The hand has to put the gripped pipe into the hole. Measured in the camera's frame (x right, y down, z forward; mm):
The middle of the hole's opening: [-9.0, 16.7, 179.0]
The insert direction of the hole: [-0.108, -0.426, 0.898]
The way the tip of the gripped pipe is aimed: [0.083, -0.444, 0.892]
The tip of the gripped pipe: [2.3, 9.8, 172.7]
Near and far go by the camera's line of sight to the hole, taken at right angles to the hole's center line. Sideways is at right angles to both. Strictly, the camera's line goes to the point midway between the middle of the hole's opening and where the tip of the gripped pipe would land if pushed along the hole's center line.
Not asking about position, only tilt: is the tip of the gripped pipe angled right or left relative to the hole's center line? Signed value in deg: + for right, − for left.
11
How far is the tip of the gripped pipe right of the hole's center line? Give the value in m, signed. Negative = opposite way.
0.0122
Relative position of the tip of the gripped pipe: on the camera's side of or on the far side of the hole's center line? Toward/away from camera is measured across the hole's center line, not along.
Camera's side
